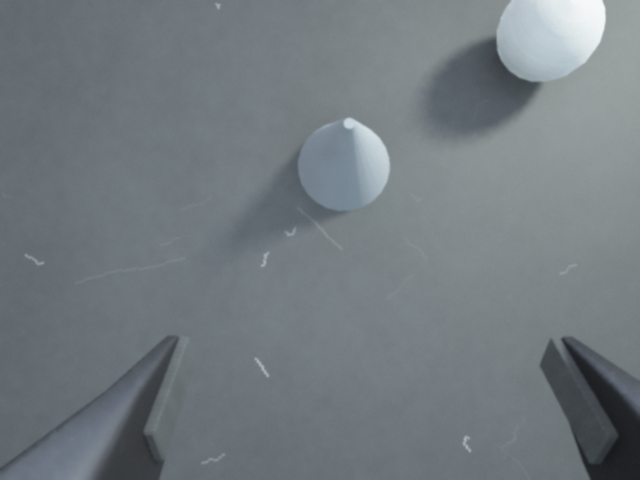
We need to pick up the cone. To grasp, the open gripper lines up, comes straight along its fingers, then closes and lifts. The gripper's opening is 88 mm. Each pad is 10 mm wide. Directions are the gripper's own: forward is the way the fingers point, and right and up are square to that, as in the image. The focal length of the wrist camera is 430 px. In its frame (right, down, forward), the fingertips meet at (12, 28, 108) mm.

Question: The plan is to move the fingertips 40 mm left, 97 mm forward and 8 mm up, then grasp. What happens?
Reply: A finger hits the cone on the way in.

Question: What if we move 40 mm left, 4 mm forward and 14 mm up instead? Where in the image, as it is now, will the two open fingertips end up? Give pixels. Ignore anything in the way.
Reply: (22, 297) and (384, 297)

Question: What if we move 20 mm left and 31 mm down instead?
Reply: (143, 423) and (443, 425)

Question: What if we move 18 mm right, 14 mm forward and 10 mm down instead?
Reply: (271, 336) and (576, 337)

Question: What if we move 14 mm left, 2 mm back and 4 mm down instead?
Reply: (136, 367) and (485, 368)

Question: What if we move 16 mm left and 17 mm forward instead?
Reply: (153, 304) and (462, 304)

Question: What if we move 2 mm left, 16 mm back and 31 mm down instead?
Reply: (191, 476) and (530, 479)

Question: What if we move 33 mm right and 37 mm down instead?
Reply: (324, 436) and (620, 438)
